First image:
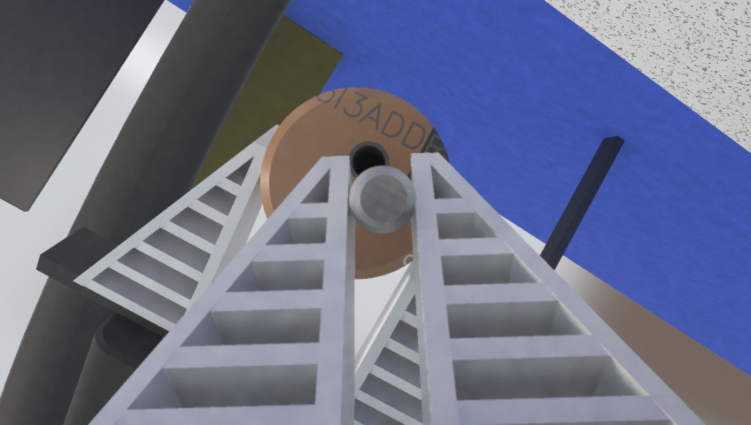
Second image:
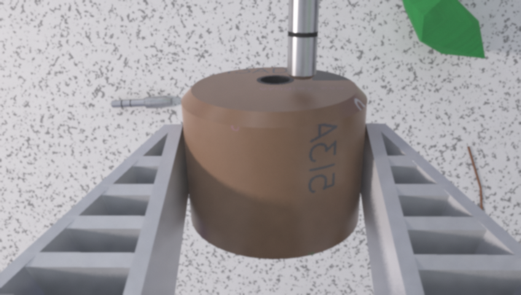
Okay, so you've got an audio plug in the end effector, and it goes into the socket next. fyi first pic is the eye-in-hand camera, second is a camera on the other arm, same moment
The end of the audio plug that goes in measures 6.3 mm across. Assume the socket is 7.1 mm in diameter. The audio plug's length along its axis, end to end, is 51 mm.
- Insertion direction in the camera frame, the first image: [0.02, -0.03, 1.00]
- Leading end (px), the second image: (301, 77)
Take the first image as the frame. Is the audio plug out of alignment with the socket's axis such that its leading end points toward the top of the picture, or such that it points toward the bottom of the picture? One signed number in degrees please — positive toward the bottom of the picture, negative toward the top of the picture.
1
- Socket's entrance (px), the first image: (368, 162)
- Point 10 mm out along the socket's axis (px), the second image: (275, 36)
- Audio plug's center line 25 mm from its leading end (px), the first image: (380, 201)
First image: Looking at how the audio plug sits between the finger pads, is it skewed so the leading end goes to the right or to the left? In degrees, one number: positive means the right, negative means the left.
-2
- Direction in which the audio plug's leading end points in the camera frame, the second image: [0.00, 0.93, 0.36]
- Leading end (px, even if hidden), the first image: (377, 202)
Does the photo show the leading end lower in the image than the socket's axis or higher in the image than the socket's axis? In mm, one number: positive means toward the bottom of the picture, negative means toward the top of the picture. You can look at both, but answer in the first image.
9
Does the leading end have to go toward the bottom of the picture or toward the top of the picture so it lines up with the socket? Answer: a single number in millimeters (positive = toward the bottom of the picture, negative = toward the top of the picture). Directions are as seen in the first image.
-9
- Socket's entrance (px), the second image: (275, 79)
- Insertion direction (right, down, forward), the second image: [0.02, 0.92, 0.39]
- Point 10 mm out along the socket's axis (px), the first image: (367, 159)
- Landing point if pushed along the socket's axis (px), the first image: (377, 202)
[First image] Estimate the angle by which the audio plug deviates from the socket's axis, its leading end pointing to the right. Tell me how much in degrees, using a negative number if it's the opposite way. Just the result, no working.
-2
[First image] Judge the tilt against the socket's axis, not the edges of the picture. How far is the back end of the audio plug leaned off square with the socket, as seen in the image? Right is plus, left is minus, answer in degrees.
2°
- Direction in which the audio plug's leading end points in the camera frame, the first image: [-0.01, -0.01, 1.00]
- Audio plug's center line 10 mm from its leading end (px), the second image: (303, 30)
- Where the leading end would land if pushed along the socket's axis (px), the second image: (301, 87)
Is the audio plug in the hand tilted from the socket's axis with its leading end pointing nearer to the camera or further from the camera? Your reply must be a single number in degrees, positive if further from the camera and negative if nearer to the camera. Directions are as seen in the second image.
-2
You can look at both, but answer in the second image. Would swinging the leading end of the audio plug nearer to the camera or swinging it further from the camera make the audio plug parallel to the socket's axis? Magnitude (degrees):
2 deg further
